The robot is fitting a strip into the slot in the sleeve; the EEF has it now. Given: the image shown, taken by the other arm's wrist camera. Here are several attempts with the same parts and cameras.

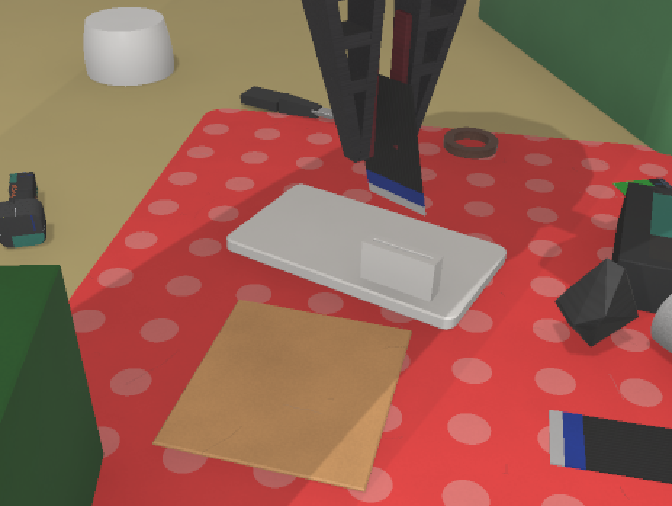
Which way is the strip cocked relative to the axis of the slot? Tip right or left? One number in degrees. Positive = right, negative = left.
9

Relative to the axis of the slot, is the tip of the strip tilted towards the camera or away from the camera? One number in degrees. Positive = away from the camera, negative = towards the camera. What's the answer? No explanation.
19

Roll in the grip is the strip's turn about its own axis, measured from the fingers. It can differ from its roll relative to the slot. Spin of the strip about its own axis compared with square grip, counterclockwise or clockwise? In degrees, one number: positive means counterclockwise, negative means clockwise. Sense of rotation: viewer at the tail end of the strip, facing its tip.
16
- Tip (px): (397,202)

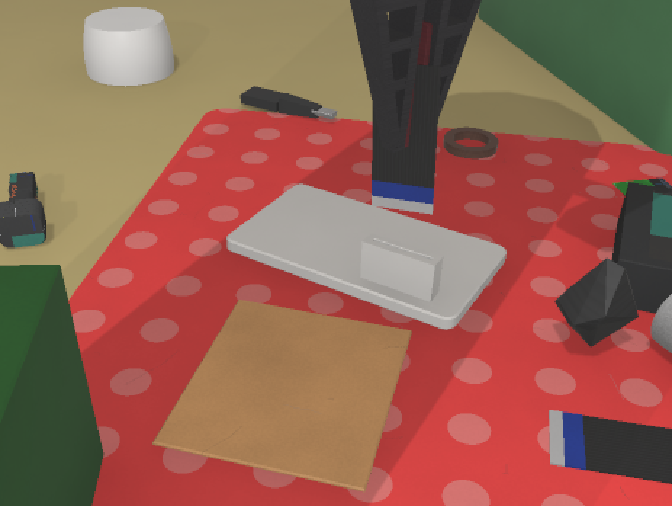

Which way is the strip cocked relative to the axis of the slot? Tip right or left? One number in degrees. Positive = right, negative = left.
3

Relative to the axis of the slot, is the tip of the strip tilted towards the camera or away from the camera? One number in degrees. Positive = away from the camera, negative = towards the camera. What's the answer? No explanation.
-1

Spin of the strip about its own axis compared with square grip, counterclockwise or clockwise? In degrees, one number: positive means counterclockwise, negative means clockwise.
32
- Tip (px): (401,209)

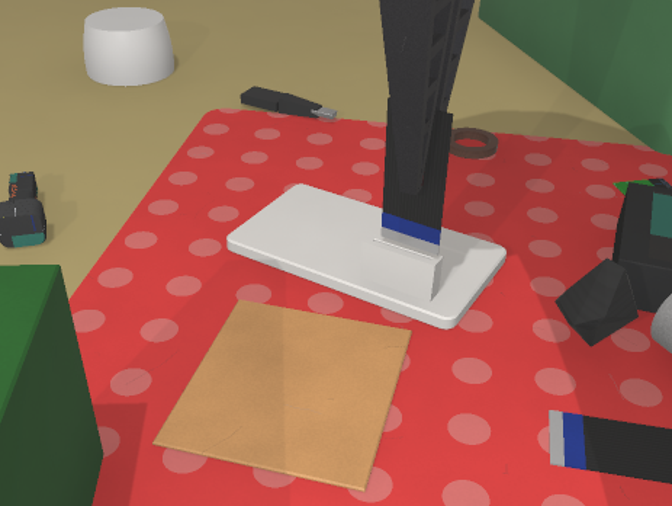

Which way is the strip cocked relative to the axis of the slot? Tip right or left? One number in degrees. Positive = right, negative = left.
1

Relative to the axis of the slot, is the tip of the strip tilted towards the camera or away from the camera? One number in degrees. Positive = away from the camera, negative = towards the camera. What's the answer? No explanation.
3

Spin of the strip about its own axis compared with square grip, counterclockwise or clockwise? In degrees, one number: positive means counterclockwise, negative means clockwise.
-8
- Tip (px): (409,245)

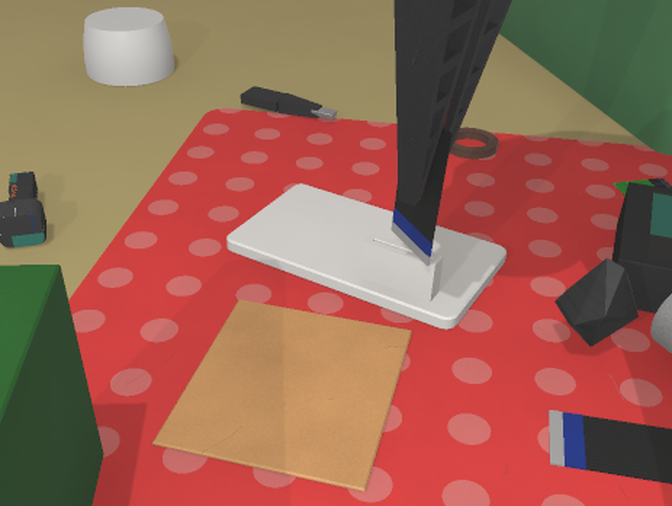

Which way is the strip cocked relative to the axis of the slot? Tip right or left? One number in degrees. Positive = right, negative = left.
-2

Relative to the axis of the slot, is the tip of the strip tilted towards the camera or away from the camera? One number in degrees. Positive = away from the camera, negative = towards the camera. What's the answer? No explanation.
7

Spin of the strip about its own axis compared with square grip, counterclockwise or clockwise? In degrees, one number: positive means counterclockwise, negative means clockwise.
-28
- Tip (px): (409,247)

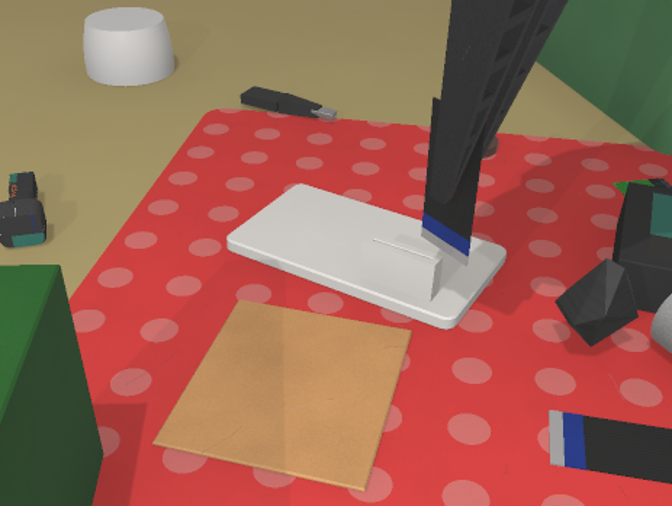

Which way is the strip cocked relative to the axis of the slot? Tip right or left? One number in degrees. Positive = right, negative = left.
1

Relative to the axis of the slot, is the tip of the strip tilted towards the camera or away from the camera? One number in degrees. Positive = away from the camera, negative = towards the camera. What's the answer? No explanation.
3

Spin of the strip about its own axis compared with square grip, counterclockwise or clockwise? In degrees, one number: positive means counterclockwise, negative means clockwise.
-19
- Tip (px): (443,250)

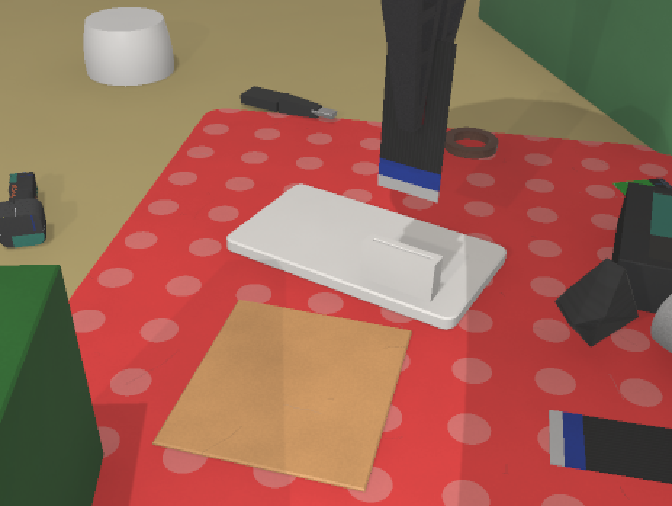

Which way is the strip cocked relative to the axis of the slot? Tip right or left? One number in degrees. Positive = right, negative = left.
0

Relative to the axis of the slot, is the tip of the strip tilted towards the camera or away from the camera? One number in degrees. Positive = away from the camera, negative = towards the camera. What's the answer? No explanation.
0

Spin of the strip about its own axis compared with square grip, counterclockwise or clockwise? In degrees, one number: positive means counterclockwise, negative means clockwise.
0
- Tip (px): (407,193)
